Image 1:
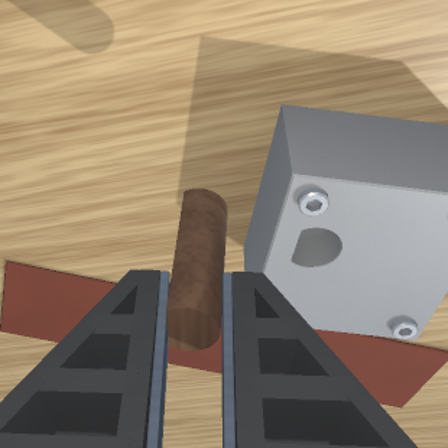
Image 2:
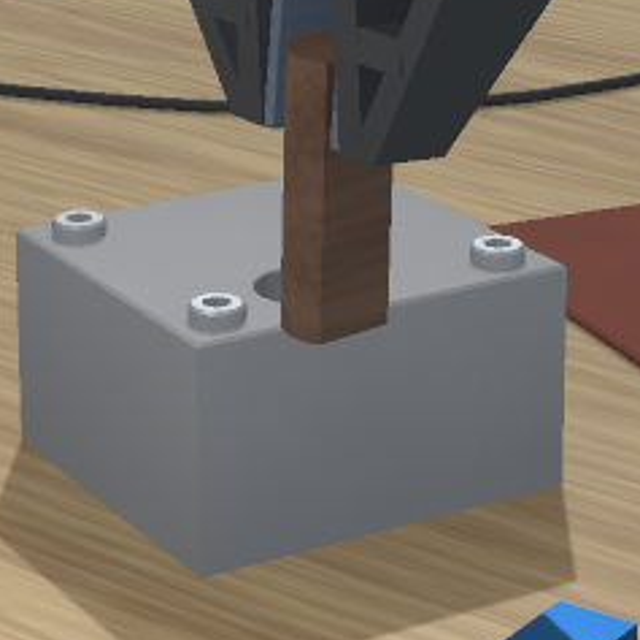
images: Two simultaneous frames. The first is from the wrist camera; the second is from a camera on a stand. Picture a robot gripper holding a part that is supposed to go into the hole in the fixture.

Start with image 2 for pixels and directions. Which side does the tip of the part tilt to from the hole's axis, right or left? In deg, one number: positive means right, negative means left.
-1
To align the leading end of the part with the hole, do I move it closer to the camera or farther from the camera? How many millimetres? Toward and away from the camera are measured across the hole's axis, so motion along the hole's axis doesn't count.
farther, 29.5 mm
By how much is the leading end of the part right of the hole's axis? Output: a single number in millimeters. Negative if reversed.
+2.6
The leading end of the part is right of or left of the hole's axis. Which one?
right
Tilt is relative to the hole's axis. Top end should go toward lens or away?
away
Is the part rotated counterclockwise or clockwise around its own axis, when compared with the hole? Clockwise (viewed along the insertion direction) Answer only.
counterclockwise
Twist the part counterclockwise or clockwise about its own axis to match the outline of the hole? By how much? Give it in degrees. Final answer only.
clockwise, 8°
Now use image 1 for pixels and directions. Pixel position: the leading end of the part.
(200,209)
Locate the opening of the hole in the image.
(313,248)
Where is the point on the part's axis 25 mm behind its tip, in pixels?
(188,311)
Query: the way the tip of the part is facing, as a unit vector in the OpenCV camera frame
[0.11, -0.64, 0.76]
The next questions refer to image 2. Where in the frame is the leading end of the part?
(334,324)
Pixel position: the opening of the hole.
(309,285)
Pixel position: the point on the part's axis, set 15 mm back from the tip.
(337,181)
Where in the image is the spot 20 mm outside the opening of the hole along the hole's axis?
(308,108)
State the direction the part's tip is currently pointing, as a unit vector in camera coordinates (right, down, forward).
[-0.01, 0.96, 0.30]
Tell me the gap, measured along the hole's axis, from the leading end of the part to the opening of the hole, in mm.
6.8 mm
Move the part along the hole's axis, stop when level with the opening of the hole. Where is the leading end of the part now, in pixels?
(334,388)
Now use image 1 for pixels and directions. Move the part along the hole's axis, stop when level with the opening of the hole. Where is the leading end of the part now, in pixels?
(200,187)
